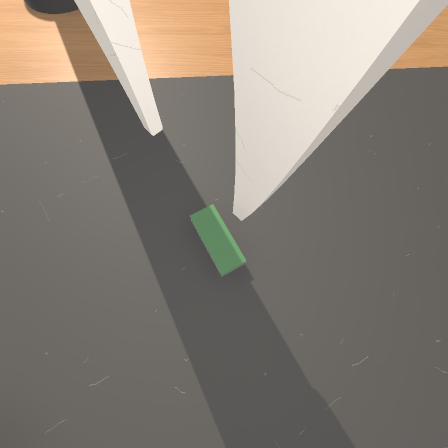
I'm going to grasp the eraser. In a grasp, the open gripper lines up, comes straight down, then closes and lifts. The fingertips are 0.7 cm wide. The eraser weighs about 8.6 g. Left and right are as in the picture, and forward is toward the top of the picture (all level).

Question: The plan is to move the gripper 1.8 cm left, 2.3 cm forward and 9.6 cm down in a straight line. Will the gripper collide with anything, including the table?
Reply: Yes.
